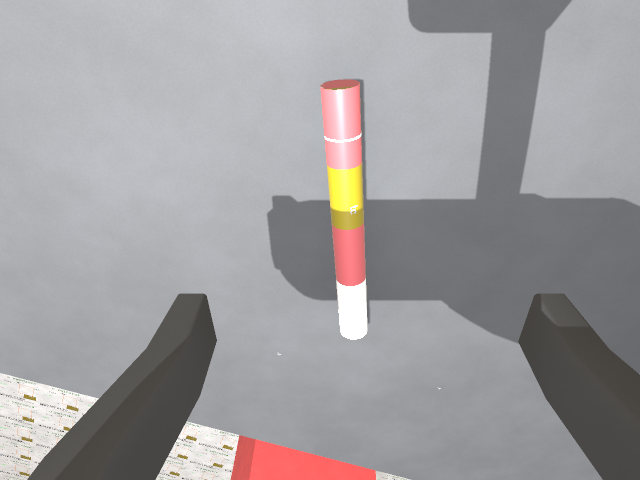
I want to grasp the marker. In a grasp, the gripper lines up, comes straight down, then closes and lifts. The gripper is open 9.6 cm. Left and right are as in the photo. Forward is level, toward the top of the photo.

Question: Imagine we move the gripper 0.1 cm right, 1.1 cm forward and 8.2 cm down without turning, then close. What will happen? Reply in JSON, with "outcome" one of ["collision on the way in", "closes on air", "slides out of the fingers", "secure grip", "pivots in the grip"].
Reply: {"outcome": "secure grip"}

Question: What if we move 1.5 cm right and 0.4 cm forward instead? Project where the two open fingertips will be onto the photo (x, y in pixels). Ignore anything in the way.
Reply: (258, 310) and (579, 311)

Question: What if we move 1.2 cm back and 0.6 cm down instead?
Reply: (221, 332) and (509, 333)

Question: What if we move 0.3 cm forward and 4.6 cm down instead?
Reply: (238, 230) and (483, 228)

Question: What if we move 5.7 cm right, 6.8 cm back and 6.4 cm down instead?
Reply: (366, 327) and (552, 327)
